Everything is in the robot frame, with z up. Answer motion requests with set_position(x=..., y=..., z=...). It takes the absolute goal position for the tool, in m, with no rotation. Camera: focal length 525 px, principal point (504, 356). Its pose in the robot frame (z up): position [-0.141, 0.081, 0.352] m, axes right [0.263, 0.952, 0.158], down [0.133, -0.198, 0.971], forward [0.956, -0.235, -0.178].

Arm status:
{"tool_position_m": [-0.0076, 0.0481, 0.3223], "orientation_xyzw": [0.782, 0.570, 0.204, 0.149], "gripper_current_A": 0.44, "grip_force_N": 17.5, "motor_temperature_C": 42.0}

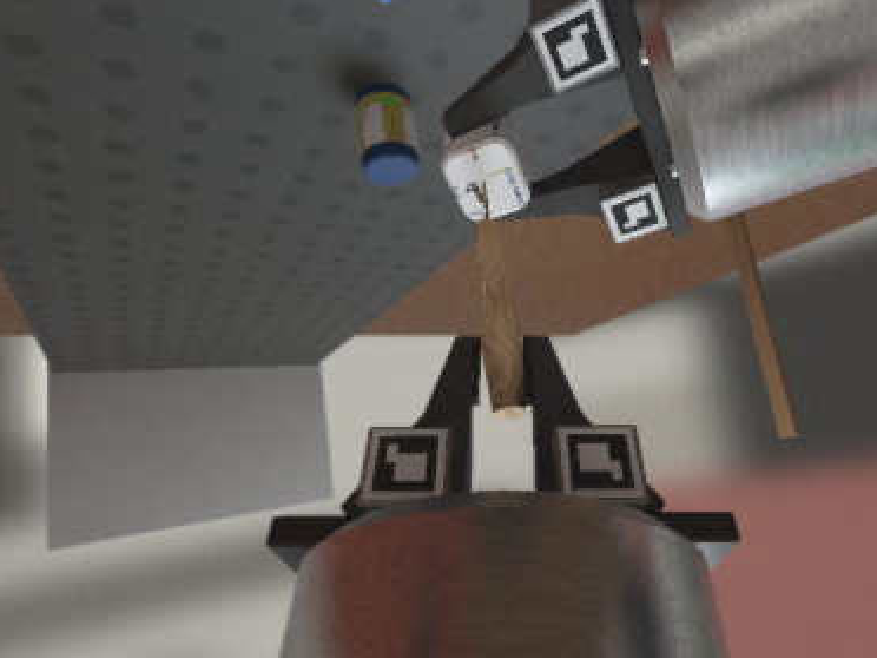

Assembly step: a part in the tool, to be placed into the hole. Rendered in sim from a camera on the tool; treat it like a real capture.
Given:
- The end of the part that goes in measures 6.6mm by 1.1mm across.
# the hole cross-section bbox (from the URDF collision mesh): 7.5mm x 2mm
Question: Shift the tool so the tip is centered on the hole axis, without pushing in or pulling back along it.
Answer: set_position(x=-0.0060, y=0.0455, z=0.3232)
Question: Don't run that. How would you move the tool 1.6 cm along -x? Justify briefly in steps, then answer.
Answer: Now at [-0.0076, 0.0481, 0.3223]
Move by [-0.0160, 0.0000, 0.0000]
x: -0.0076 - 0.0160 = -0.0236
y: 0.0481 + 0.0000 = 0.0481
z: 0.3223 + 0.0000 = 0.3223
So: set_position(x=-0.0236, y=0.0481, z=0.3223)
